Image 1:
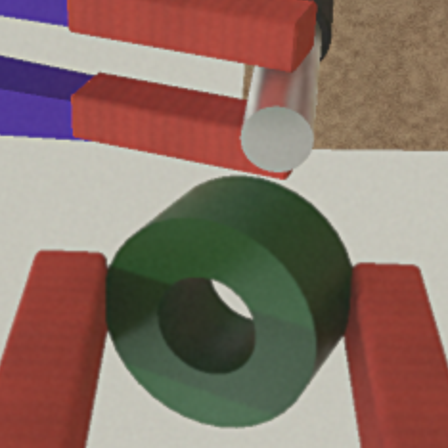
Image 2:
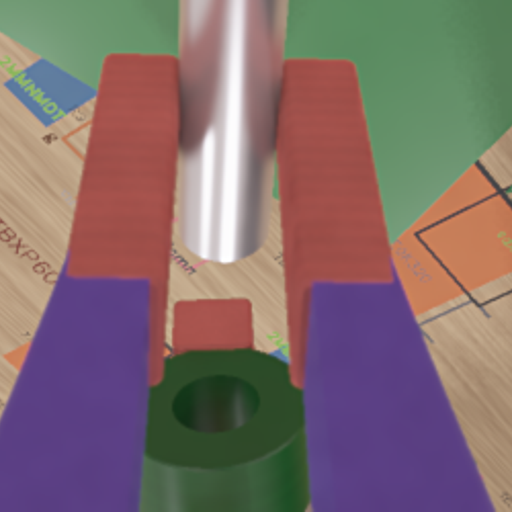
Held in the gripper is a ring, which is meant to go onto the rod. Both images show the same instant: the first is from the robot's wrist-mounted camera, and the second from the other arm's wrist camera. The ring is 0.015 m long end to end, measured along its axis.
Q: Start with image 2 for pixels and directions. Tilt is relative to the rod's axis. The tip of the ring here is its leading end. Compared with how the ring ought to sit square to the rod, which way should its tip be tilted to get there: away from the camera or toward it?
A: Toward it
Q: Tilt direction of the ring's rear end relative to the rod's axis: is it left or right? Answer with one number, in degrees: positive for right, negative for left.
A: 6
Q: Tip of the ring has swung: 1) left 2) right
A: 1
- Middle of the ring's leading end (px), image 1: [254, 275]
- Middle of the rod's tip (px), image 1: [277, 139]
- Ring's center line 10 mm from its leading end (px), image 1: [222, 309]
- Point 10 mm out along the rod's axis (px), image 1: [272, 169]
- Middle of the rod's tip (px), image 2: [223, 225]
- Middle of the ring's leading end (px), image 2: [215, 403]
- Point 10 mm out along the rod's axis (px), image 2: [221, 275]
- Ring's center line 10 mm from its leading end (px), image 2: [220, 458]
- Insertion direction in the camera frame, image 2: [0.06, -0.76, -0.64]
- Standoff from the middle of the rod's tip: 38.9 mm
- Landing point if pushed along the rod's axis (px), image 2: [224, 227]
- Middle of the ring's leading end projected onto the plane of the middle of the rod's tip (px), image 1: [274, 139]
